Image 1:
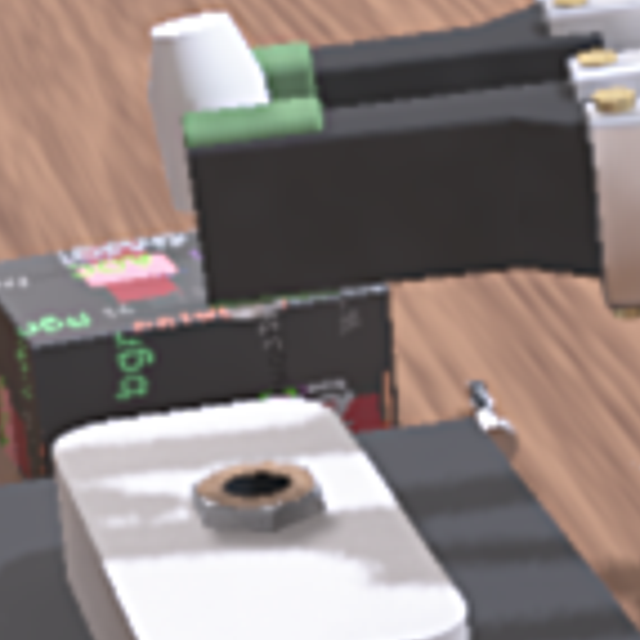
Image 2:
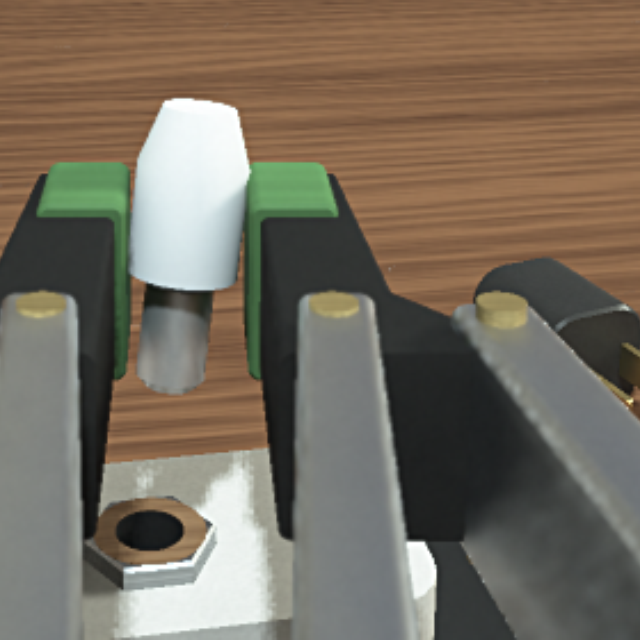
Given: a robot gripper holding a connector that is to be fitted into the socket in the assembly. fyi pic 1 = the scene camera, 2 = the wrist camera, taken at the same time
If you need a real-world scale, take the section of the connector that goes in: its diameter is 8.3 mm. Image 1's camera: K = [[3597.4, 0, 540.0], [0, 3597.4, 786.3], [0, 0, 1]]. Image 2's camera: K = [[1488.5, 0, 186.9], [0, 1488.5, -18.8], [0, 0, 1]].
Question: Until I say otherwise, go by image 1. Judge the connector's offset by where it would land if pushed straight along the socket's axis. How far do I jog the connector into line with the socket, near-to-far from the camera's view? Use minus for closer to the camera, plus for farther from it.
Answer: -2.5 mm
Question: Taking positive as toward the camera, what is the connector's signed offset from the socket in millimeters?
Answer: -2.5 mm
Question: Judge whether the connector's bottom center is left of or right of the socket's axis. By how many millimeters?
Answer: right, 1.7 mm
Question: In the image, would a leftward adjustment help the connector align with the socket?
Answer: Yes
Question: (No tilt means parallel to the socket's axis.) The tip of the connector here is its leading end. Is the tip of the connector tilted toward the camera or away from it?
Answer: toward
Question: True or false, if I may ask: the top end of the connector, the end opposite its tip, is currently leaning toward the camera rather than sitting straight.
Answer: False
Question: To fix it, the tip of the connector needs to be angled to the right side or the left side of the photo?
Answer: It needs to be angled to the left side.
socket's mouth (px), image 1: (256, 484)
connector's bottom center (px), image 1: (256, 310)
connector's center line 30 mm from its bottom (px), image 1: (198, 60)
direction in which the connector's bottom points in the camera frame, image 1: [0.19, 0.91, 0.36]
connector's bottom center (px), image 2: (168, 384)
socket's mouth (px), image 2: (149, 530)
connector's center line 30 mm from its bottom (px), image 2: (196, 141)
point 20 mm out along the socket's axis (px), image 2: (148, 385)
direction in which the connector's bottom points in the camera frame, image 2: [-0.11, 0.99, 0.10]
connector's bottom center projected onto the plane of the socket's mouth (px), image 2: (169, 538)
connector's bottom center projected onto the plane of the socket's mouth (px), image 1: (270, 475)
